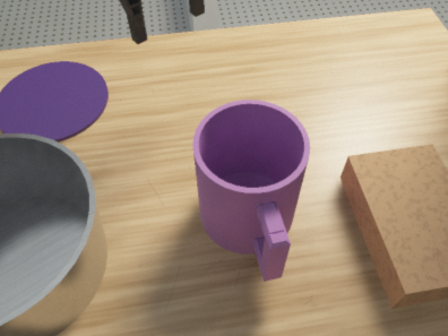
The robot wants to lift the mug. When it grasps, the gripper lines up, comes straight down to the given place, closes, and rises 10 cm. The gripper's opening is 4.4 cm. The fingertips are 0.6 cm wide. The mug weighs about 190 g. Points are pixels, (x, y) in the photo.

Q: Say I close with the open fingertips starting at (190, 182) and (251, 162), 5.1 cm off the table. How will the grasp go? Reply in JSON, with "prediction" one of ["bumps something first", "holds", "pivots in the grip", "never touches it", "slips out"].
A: {"prediction": "holds"}
